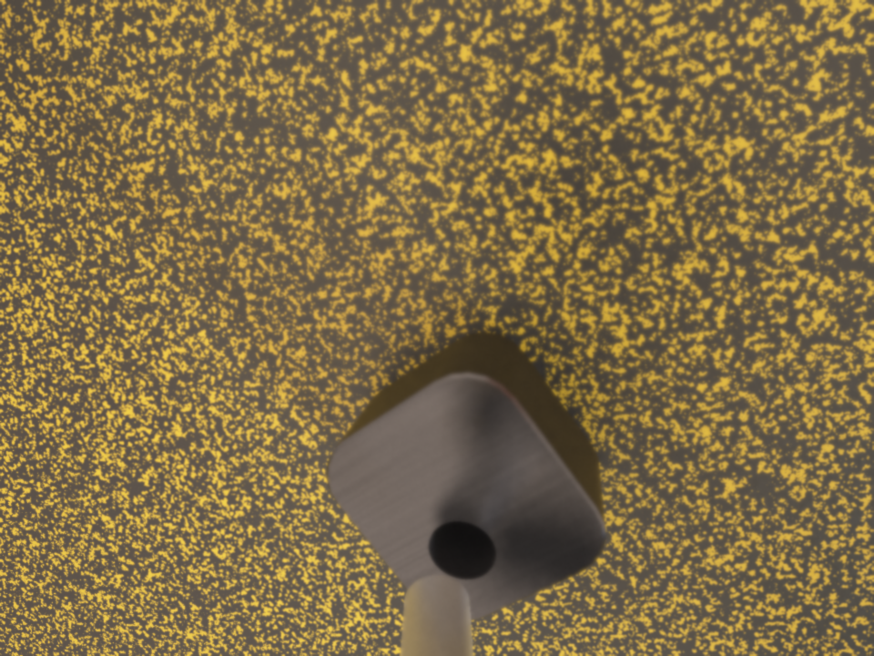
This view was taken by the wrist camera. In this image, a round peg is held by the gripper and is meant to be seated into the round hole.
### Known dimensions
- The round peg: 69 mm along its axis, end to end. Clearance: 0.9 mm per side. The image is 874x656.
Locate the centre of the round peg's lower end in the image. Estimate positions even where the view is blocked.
[436, 595]
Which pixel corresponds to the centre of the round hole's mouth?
[461, 550]
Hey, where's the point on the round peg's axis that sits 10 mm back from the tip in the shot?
[436, 640]
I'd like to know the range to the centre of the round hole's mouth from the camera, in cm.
12.1 cm
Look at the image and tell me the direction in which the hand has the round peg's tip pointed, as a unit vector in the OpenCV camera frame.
[0.00, -0.29, 0.96]
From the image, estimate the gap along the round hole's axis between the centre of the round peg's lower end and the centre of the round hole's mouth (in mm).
10
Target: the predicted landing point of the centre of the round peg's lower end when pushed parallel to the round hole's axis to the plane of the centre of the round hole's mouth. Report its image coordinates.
[447, 558]
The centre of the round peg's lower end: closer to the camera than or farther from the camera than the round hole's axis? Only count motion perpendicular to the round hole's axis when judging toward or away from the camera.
farther
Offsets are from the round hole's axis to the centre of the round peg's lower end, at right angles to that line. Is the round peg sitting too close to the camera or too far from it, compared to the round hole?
Too far
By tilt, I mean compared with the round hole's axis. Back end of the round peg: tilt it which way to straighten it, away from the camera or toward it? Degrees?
Away from the camera, 3.5°
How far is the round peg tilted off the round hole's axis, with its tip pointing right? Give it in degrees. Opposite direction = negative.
-11.2
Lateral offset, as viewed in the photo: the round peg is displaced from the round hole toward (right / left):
Left
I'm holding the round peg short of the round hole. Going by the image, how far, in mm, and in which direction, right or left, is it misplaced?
2 mm, left
